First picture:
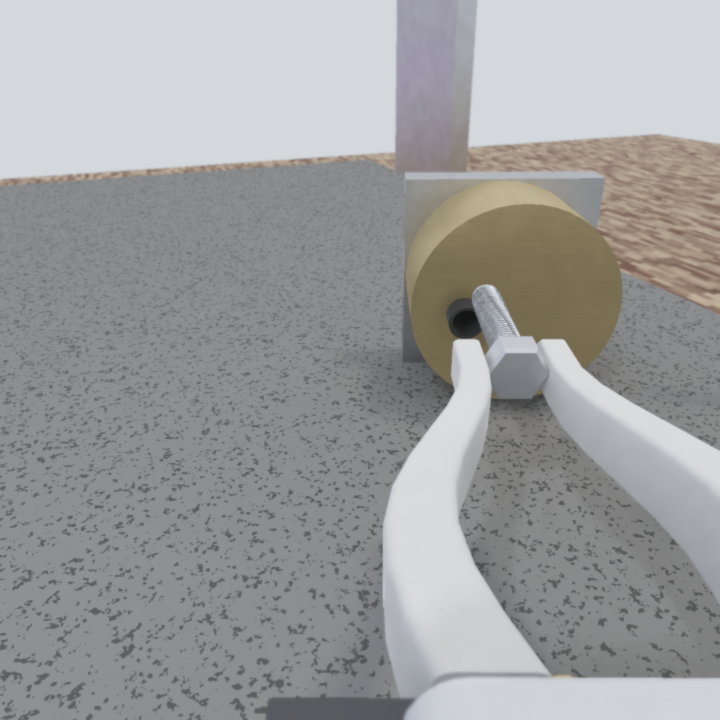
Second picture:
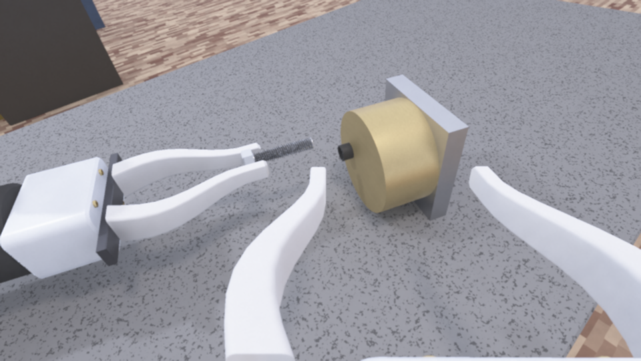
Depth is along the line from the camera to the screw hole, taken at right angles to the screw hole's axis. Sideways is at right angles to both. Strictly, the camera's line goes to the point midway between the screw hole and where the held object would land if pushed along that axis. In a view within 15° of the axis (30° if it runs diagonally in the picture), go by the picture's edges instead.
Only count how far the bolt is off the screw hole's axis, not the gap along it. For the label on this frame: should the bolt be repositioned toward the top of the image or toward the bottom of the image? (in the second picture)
Bottom
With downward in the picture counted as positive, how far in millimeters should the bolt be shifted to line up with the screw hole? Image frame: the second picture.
+14.9 mm
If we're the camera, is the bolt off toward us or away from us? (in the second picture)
toward us
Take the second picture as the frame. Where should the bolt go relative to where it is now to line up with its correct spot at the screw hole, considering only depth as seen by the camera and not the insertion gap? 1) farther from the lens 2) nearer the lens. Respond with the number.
1
